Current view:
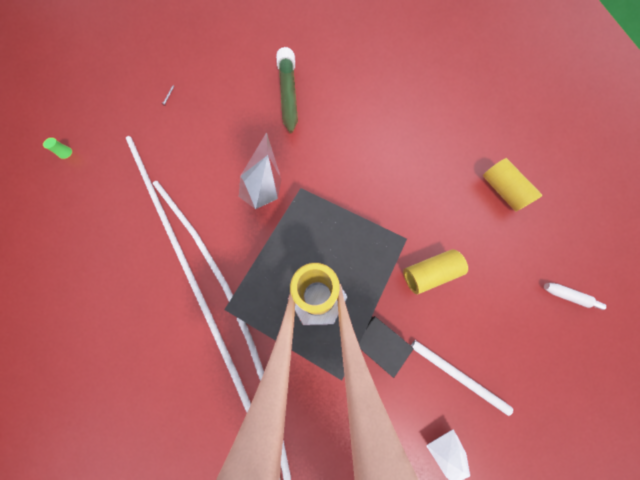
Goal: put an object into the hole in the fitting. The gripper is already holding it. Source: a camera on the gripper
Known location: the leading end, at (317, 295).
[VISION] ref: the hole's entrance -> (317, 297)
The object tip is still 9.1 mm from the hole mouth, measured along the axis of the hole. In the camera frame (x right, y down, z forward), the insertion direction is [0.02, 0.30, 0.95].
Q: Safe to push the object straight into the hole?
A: Yes. It's lined up and straight, so guide it straight in.
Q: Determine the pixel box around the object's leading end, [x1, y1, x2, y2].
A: [299, 277, 335, 314]
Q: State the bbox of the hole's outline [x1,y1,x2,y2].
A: [299, 279, 335, 315]
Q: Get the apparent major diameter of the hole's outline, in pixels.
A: 37
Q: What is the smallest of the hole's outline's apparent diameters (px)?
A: 35
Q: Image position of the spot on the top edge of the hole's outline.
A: (317, 279)
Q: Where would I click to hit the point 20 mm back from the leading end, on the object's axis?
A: (316, 292)
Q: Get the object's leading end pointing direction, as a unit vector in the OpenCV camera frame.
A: [0.02, 0.30, 0.95]
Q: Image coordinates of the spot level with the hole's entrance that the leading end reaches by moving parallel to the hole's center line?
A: (317, 297)
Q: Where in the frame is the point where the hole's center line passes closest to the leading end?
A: (317, 296)
